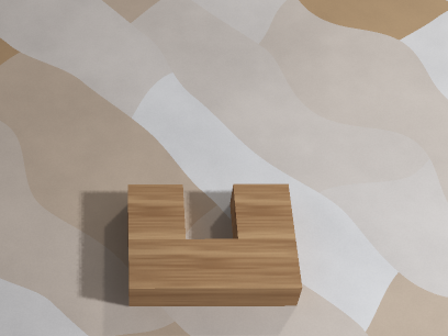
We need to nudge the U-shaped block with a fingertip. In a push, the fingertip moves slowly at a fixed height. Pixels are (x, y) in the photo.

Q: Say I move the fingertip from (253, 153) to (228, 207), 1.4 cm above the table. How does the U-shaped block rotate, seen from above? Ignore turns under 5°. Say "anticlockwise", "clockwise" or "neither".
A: neither
